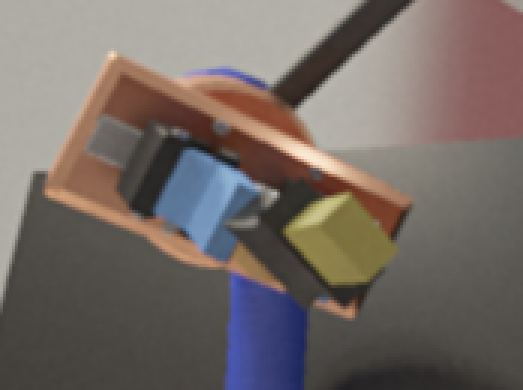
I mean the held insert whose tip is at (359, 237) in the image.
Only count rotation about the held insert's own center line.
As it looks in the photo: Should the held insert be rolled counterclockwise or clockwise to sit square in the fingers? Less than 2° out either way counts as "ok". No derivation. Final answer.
counterclockwise

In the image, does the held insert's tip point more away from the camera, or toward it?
toward

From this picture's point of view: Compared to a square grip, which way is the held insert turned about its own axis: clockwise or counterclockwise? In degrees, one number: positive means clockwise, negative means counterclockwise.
24

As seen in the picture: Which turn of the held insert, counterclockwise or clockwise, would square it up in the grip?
counterclockwise

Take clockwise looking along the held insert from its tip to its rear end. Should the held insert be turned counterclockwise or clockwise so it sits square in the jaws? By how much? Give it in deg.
24° counterclockwise
